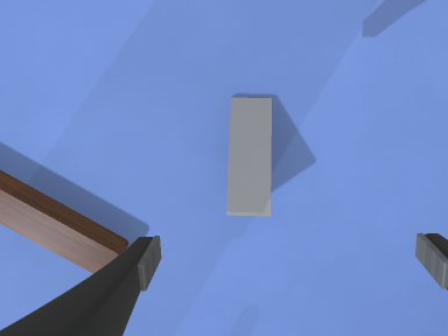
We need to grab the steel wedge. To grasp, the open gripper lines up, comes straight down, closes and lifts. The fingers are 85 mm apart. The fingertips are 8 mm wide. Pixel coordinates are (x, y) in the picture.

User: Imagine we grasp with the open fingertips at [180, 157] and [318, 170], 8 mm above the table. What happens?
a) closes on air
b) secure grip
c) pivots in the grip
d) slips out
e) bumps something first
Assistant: b
